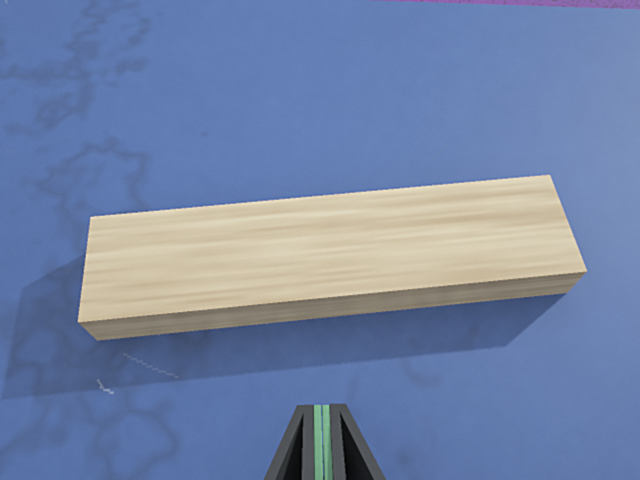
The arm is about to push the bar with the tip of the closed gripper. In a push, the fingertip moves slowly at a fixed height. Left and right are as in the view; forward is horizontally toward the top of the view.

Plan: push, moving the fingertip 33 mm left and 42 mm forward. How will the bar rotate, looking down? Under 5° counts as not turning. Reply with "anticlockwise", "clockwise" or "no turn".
clockwise

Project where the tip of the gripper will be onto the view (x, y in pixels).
(190, 265)

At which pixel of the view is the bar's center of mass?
(330, 255)

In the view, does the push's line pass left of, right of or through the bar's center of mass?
Left of it

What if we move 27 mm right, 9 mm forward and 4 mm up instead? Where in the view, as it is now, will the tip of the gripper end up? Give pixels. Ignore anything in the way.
(447, 389)
